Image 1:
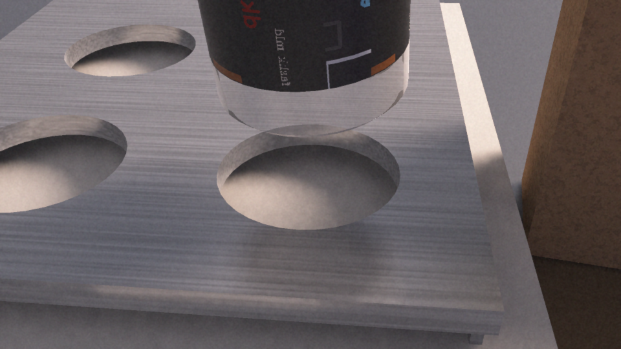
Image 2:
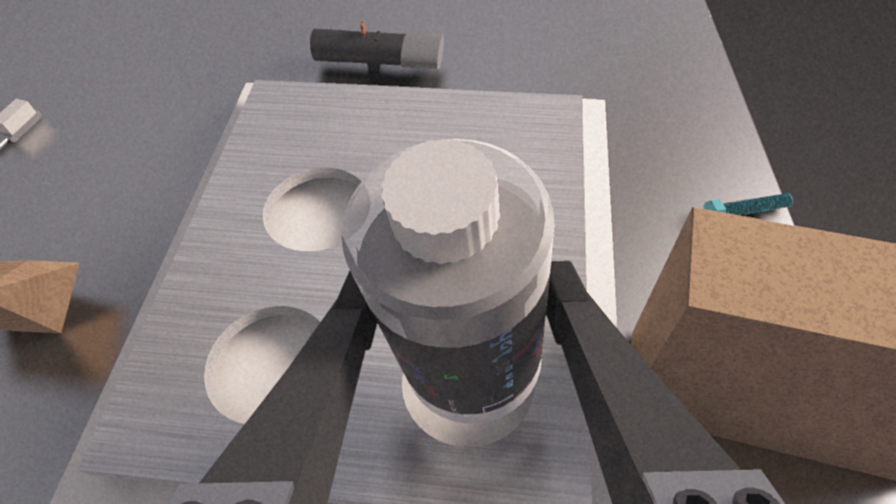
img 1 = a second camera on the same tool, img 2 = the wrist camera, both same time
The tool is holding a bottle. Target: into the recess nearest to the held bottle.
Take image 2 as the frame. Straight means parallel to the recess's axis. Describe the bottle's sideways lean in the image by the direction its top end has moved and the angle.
Left, 4°
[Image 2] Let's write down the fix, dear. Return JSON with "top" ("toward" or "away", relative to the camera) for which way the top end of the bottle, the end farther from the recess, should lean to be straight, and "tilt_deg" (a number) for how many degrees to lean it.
{"top": "away", "tilt_deg": 5}
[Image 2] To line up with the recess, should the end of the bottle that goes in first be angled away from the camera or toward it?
toward
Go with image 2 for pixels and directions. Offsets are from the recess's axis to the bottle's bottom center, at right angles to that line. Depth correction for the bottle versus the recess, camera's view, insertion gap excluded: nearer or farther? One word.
farther
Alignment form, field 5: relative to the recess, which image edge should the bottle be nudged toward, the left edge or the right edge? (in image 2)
Left edge
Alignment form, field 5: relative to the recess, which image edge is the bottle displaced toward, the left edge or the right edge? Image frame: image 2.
Right edge
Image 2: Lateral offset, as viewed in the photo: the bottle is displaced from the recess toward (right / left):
Right
